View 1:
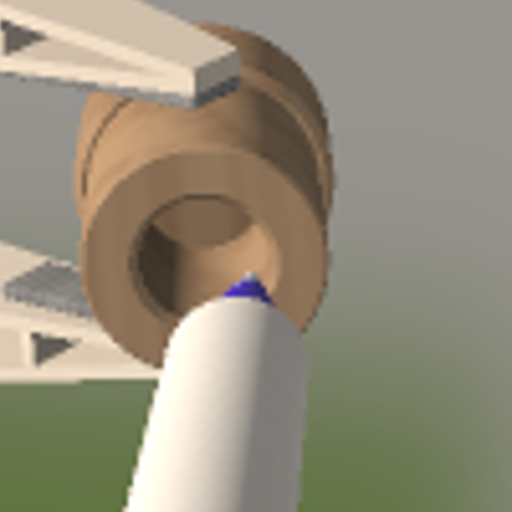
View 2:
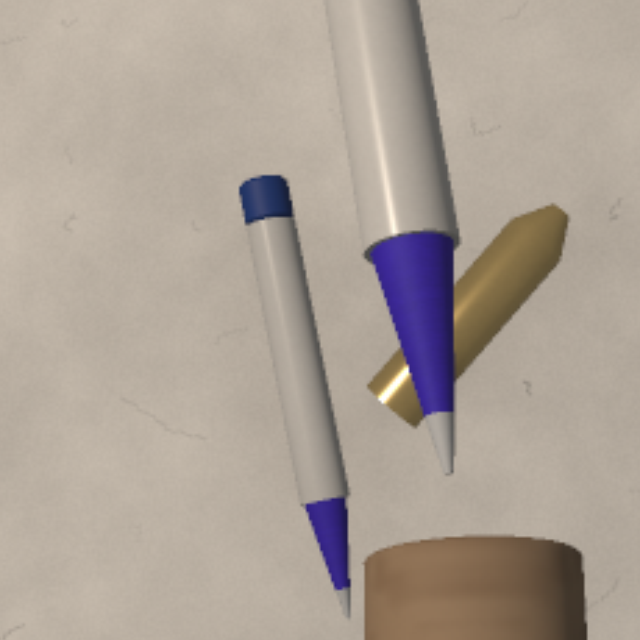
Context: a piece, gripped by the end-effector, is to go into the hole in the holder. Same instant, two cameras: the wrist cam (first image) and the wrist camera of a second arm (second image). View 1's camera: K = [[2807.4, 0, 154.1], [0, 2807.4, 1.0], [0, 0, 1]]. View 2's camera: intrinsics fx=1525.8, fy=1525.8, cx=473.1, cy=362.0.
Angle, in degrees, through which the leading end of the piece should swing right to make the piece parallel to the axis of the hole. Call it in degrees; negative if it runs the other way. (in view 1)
-3
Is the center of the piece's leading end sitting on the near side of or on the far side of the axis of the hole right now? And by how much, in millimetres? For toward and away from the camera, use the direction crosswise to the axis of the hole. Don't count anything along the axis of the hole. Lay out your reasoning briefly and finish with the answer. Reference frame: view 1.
View 1: leading end at (252, 277), hole at (204, 264)
View 2: leading end at (449, 473), hole at (473, 557)
Let g be the gap along the axis, d the offset away from view 1's camera, and s the offset to the right in view 1
s ≈ 4.6 mm
In view 1 it looks 1.3 mm out along the axis: 0.37 g + 0.93 d - 0.02 s = 1.3
In view 2 it looks 9.9 mm out along the axis: 0.98 g + 0.02 d - 0.19 s = 9.9
Solving: g = 11.1 mm, d = -2.9 mm
Answer: Near side, 2.9 mm
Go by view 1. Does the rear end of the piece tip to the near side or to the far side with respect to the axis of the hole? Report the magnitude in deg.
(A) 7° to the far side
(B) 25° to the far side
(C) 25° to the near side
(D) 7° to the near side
D
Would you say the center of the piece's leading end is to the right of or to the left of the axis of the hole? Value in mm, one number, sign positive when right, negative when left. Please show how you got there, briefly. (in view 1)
Leading end at (252, 277), hole at (204, 264)
Gap along the axis ≈ 11.1 mm
Pushed straight in, it lands at (250, 234)
Its miss has a component of 46.8 px right
Scale that way ≈ 10.23 px/mm
Offset = 46.8 / 10.23 = 4.6 mm
Answer: +4.6
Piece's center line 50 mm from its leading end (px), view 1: (223, 448)
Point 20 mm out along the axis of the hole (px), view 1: (204, 346)
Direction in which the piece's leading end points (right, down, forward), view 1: [0.08, -0.16, 0.98]
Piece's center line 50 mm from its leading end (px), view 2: (386, 90)
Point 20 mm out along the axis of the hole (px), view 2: (467, 388)
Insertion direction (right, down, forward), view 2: [0.03, 0.95, -0.32]
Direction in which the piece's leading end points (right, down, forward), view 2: [0.16, 0.95, -0.27]
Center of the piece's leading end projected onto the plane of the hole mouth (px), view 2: (451, 566)
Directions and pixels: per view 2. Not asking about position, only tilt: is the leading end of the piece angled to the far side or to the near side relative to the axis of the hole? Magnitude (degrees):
Far side, 3°
